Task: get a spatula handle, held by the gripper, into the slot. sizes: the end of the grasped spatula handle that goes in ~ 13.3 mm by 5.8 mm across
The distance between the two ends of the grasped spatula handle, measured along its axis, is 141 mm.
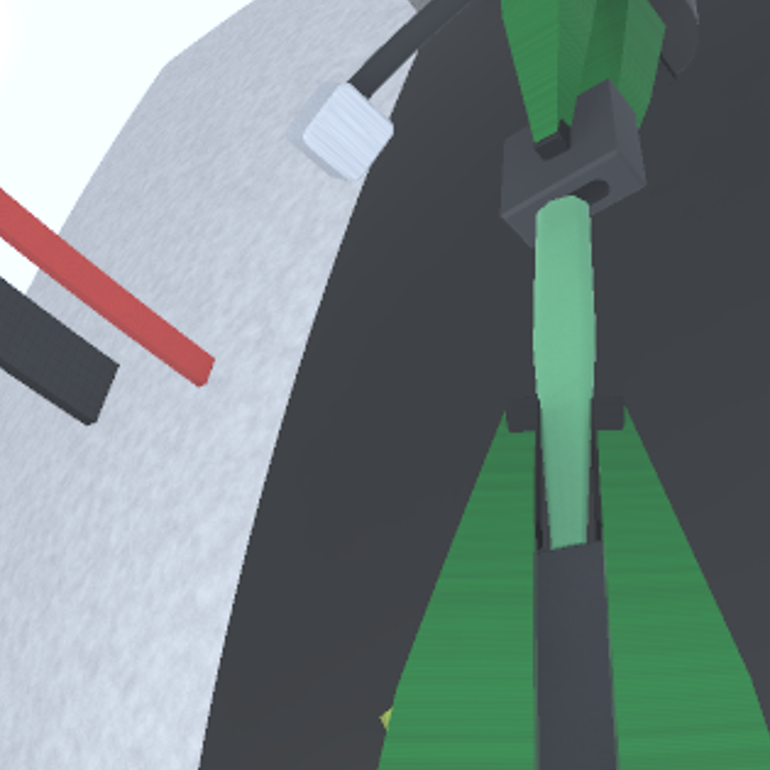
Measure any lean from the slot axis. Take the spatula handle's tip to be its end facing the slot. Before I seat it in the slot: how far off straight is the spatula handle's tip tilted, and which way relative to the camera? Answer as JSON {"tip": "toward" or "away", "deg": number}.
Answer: {"tip": "away", "deg": 3}

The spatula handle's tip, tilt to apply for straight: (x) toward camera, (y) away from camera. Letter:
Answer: x

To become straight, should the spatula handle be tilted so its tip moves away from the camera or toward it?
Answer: It should be tilted so its tip moves toward the camera.

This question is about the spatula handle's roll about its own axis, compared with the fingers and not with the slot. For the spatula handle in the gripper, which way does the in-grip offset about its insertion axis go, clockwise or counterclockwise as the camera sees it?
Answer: counterclockwise

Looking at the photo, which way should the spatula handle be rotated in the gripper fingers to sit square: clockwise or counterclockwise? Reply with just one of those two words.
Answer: clockwise

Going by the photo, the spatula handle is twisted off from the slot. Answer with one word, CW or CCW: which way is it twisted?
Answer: CW

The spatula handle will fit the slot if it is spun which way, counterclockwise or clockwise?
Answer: counterclockwise

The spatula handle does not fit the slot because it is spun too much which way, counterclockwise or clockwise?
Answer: clockwise

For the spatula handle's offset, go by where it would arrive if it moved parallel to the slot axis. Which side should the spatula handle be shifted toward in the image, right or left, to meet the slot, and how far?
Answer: Right, 6.3 mm

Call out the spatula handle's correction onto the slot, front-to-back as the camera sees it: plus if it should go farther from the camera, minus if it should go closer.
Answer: +11.5 mm
